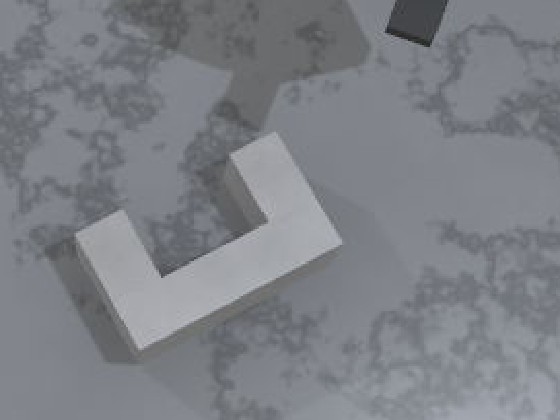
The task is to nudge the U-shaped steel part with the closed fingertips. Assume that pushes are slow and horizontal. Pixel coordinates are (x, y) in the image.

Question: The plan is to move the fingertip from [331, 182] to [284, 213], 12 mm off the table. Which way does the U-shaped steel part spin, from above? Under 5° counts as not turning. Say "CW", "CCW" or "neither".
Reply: neither
